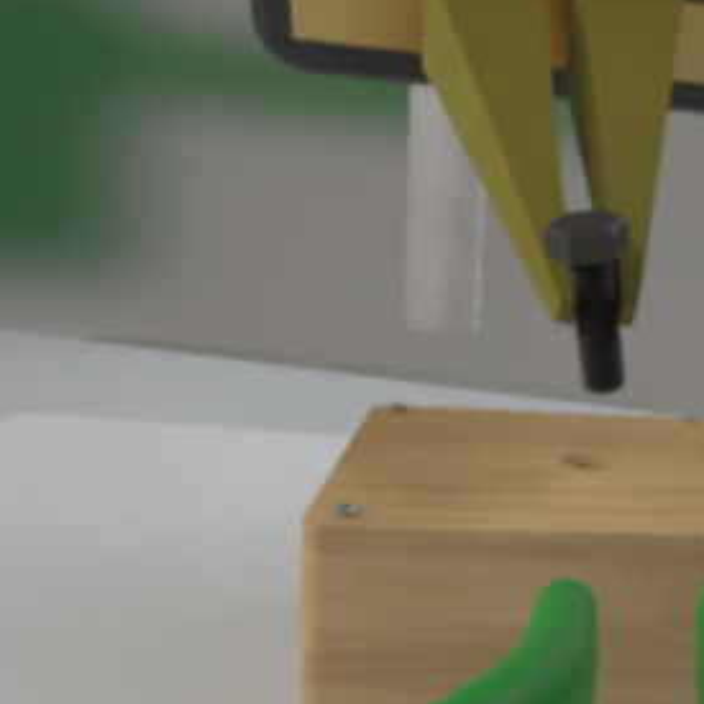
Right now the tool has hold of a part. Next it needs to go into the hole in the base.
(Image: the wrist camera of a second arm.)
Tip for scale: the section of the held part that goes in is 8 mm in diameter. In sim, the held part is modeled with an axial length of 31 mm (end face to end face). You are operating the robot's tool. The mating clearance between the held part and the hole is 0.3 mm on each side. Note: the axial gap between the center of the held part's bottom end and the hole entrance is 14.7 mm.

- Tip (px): (604, 384)
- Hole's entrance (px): (591, 461)
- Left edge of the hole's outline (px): (568, 460)
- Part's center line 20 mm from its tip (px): (592, 282)
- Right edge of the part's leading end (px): (625, 382)
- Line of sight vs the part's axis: 62°
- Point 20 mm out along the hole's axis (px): (598, 354)
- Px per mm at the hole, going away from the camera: 1.3
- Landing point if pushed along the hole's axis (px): (599, 462)
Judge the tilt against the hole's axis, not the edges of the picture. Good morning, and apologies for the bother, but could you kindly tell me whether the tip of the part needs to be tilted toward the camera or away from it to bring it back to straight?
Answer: Toward
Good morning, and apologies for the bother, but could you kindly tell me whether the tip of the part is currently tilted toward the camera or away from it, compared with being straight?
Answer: Away
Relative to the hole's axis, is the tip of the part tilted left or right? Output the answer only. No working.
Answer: Right
